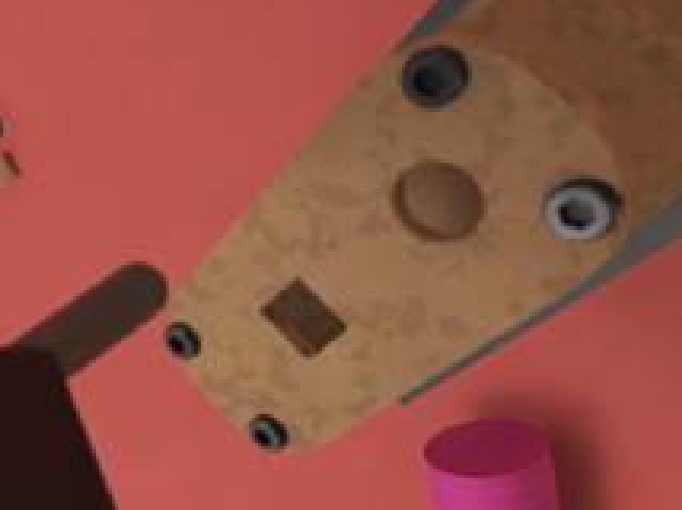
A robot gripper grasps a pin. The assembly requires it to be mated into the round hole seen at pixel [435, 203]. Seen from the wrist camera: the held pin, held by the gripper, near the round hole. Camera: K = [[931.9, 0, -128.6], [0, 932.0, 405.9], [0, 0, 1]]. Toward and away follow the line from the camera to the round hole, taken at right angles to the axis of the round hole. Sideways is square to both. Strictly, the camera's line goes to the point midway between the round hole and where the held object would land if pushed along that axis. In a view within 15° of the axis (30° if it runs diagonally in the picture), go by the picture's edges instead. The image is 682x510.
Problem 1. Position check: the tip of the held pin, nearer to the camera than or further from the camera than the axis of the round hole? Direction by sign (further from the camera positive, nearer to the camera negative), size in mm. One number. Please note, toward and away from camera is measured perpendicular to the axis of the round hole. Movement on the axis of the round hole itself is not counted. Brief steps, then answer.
Leading end at [156, 278], round hole at [435, 203]
Gap along the axis ≈ 17.3 mm
Pushed straight in, it lands at [251, 213]
Its miss has a component of 147.4 px further from the camera
Scale that way ≈ 7.52 px/mm
Offset = 147.4 / 7.52 = 19.6 mm
So: 19.6
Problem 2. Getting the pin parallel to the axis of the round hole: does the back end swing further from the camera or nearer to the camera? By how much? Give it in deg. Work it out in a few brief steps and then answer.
If it were straight, the pin would be seen about 51° from end-on
It's seen about 50° from end-on
Its back end leans 51 - 50 = 1° nearer to the camera, so its leading end points further from the camera
So: 1° further
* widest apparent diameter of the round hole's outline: 93 px
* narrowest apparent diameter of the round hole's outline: 79 px
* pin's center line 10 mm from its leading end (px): [98, 319]
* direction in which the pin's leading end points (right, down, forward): [0.77, -0.51, 0.38]
